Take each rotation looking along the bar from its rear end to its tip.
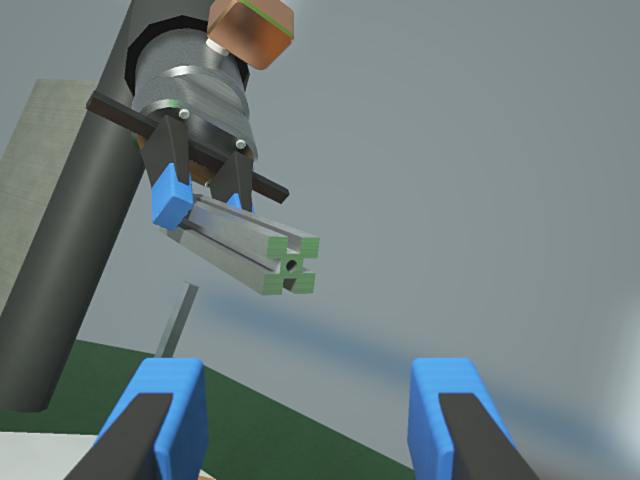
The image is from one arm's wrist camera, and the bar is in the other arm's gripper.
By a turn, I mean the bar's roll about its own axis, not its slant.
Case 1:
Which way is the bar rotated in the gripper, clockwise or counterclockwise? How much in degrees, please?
20° clockwise
